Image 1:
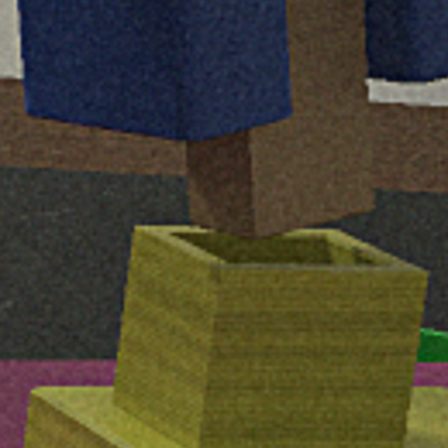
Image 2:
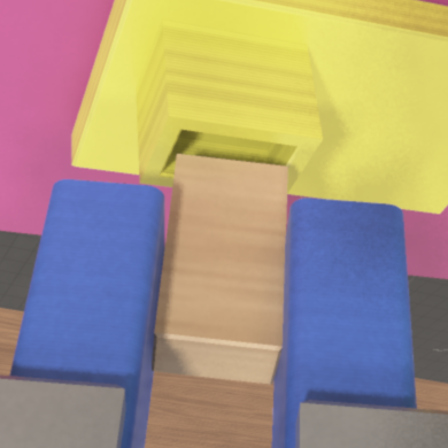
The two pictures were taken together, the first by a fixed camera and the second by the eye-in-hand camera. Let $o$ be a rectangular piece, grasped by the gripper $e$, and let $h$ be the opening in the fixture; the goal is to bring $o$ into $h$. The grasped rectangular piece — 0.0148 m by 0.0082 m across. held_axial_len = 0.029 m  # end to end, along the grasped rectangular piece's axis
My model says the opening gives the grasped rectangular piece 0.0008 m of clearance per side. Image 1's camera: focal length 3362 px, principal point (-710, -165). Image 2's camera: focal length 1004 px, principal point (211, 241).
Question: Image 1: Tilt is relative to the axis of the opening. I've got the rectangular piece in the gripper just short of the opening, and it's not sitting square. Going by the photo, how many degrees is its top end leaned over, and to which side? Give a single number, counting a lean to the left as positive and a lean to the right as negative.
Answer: 10°

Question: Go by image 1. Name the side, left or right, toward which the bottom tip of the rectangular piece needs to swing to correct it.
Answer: left
